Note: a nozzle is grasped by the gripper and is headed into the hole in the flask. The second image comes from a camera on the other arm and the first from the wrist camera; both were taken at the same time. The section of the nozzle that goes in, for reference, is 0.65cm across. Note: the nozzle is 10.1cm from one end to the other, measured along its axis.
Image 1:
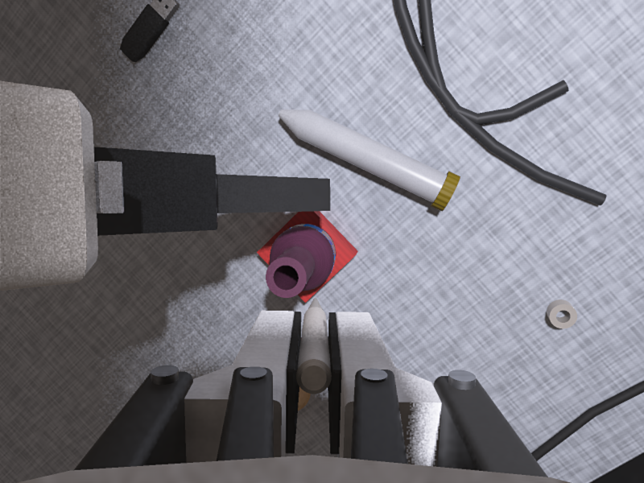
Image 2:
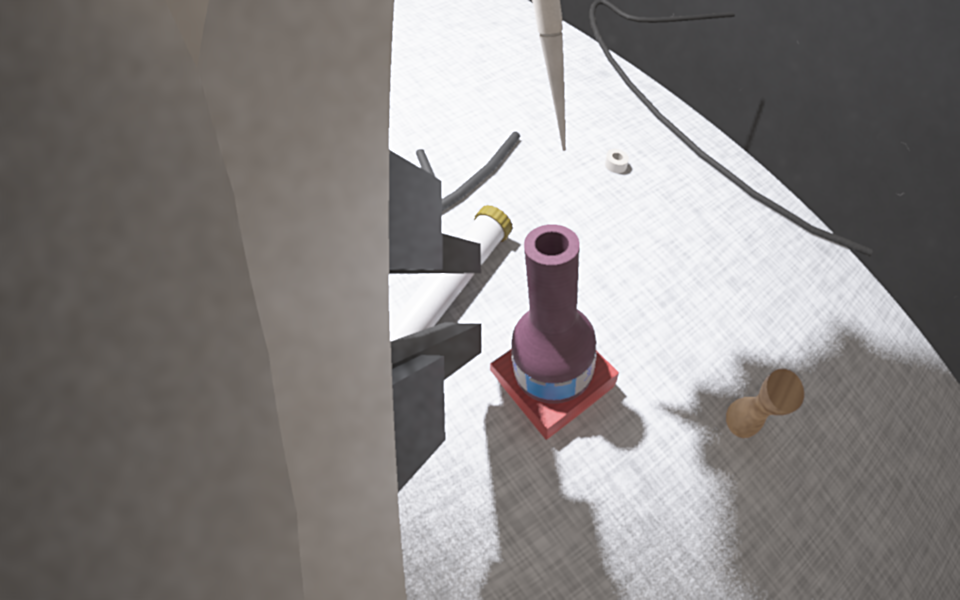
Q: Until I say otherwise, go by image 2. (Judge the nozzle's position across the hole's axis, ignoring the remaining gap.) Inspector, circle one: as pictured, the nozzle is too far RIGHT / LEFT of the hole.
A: Right
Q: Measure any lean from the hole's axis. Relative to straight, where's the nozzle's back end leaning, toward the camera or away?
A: It's leaning away from the camera.
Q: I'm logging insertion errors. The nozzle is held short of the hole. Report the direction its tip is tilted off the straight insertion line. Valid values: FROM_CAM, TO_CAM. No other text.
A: TO_CAM
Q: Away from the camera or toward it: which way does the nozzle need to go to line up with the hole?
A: toward
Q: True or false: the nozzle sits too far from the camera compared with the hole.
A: True
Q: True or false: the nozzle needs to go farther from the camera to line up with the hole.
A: False
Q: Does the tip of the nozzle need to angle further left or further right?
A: Further left
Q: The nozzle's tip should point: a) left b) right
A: a
